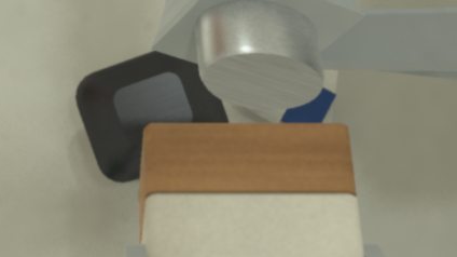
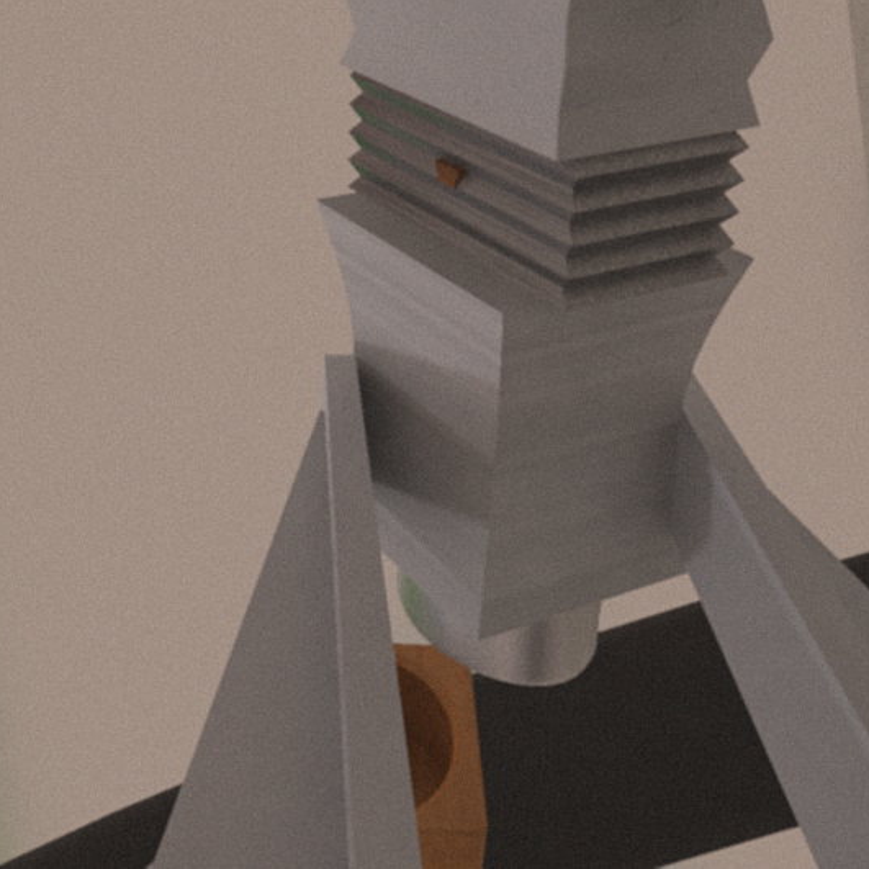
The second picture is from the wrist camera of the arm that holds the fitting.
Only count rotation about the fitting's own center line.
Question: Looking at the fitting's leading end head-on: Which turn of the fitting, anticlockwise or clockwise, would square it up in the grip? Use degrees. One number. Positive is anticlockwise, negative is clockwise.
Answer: 27
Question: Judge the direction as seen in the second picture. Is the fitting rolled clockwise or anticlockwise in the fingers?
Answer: Anticlockwise
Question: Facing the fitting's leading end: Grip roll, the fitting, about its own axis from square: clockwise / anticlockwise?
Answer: Clockwise
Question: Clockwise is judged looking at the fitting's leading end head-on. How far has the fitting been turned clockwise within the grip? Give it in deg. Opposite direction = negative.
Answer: 27
